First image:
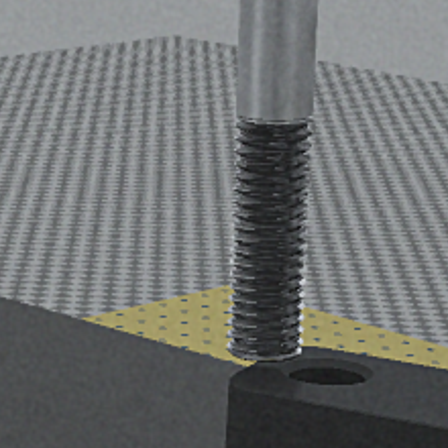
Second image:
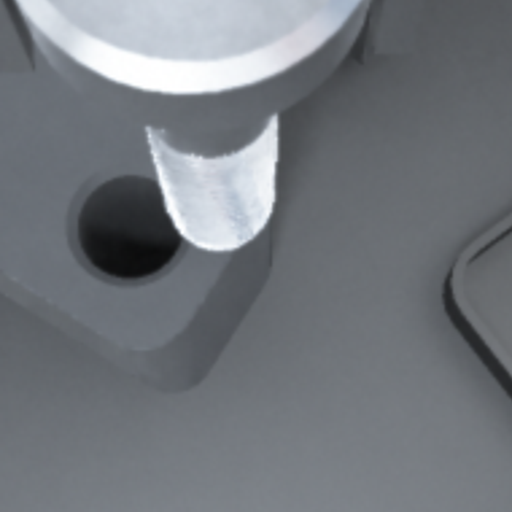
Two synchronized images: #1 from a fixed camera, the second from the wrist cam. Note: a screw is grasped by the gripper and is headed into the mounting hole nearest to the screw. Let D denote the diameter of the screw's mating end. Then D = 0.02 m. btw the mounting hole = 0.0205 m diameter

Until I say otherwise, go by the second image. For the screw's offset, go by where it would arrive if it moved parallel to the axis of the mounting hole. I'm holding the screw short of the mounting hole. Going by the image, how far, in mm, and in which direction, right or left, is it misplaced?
17 mm, right
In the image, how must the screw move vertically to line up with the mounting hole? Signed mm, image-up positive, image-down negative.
-3 mm
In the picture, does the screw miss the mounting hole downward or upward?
It misses upward in the picture.
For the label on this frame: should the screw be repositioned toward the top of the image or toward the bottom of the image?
Bottom
